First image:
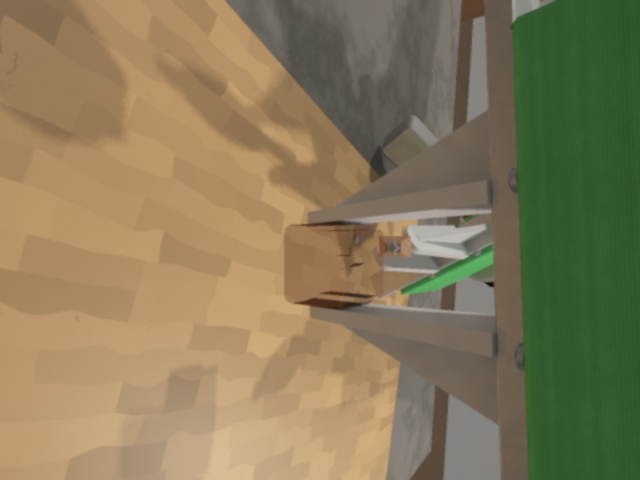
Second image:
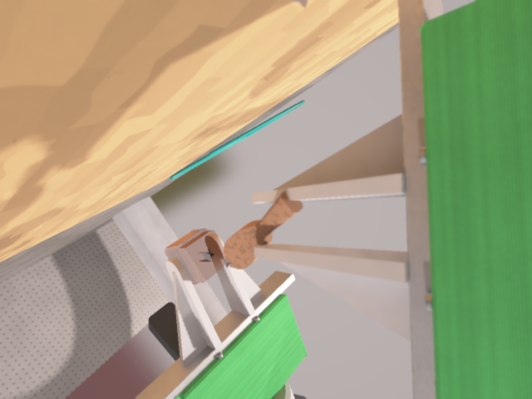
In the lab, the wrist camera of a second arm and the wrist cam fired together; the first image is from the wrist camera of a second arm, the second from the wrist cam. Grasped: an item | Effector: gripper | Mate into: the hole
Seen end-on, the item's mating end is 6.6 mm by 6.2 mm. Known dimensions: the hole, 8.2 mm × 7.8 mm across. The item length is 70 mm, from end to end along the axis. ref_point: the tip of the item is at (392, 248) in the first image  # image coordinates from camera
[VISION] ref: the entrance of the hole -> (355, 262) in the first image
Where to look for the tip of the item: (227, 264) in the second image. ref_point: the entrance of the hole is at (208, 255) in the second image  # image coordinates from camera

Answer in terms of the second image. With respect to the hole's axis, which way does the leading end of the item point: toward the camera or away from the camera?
away
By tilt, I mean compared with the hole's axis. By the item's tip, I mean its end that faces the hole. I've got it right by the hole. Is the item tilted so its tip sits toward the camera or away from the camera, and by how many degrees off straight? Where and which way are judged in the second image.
Tip away from the camera, 15.3°
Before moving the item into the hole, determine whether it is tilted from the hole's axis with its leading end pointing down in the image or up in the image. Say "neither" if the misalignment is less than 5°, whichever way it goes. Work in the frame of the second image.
down
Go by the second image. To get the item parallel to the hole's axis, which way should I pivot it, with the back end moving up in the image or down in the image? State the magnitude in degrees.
down, 18.5°
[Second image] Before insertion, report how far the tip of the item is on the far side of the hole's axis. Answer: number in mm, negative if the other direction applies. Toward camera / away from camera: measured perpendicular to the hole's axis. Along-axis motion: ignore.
-2.6
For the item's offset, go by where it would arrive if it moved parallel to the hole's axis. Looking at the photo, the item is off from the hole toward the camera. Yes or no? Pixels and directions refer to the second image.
Yes
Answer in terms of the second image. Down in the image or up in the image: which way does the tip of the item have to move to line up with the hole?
up
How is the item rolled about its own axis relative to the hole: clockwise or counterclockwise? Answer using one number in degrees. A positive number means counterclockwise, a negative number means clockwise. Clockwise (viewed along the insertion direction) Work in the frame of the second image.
0.5
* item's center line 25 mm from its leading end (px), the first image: (394, 246)
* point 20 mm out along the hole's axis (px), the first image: (381, 259)
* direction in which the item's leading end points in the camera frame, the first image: [-0.22, 0.02, -0.98]
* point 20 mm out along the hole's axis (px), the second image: (227, 255)
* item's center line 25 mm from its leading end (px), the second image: (244, 247)
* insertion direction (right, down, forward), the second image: [-0.66, 0.13, 0.74]
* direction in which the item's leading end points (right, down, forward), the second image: [-0.43, 0.47, 0.78]
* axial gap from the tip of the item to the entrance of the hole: 25.0 mm
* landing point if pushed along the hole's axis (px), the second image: (203, 263)
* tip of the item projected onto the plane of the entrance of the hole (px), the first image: (360, 249)
